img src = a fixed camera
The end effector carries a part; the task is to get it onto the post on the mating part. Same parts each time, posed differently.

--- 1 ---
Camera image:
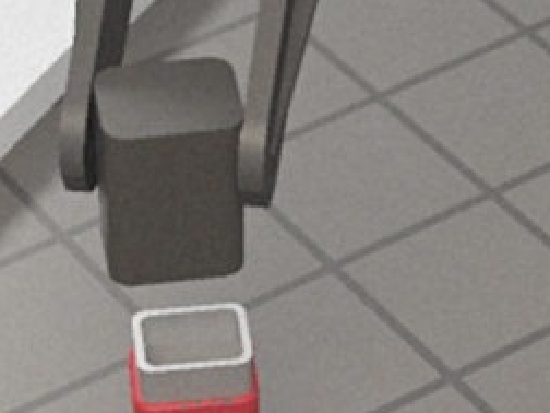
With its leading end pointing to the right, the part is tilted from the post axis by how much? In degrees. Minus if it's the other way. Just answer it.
-1.2
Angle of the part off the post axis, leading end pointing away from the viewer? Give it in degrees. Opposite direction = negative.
1.0

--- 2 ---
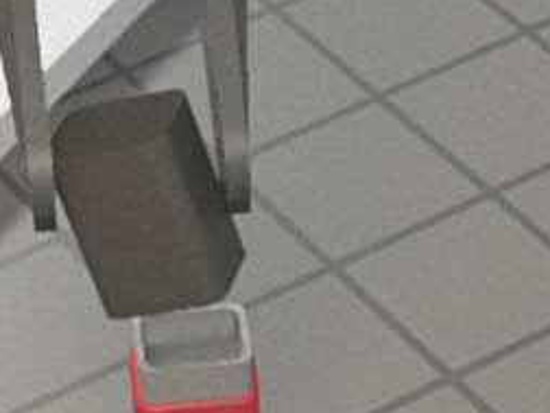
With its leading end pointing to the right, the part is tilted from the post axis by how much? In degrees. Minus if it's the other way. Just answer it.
16.5
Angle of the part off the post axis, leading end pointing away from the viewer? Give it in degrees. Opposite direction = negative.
-13.5

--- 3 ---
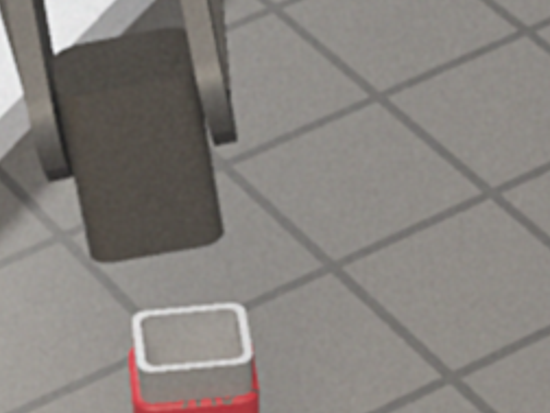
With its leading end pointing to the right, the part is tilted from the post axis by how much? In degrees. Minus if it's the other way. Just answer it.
6.4
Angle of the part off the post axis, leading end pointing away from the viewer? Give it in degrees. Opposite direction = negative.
-9.9

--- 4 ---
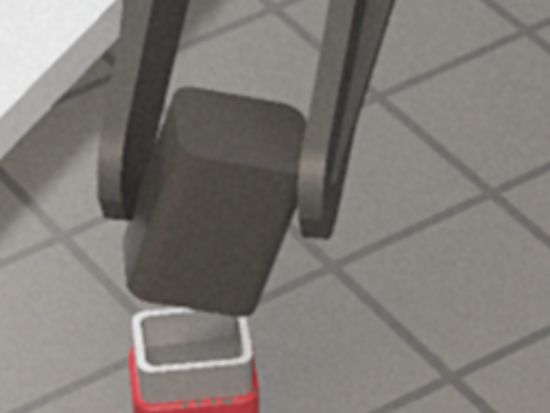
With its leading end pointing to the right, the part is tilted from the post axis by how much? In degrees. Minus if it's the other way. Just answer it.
-18.1
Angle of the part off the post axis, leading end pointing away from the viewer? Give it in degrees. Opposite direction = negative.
-0.8

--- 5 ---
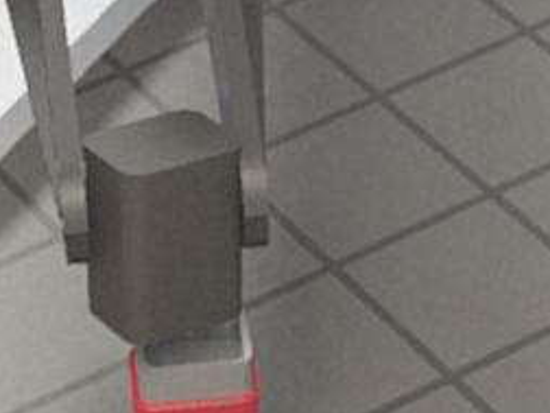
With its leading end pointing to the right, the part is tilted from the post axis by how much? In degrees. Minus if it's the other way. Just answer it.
-1.7
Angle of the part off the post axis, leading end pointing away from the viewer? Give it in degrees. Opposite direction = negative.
-13.1

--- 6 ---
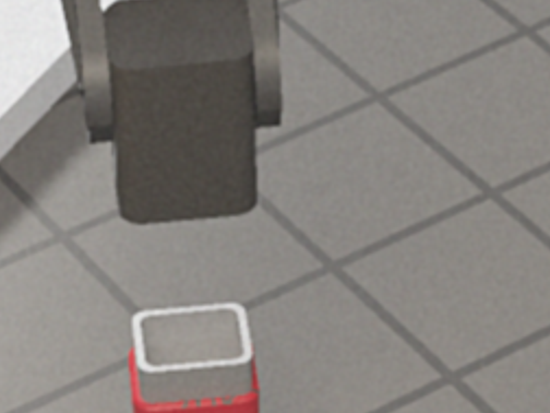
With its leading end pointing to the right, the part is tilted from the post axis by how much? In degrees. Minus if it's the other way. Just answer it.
0.0
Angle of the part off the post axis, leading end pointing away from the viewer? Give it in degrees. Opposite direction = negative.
0.0

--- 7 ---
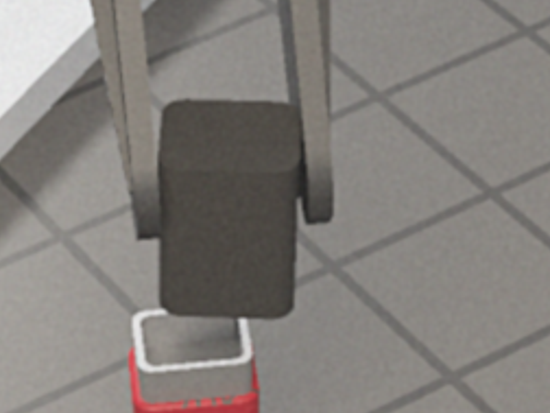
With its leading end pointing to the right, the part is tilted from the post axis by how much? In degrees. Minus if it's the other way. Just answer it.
-2.0
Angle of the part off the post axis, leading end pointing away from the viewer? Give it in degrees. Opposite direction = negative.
0.1

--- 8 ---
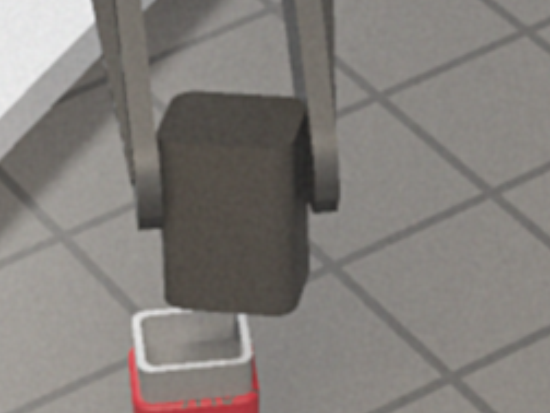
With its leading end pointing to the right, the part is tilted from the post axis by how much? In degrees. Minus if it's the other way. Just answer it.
0.1
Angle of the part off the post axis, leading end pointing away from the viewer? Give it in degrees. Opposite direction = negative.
-10.4
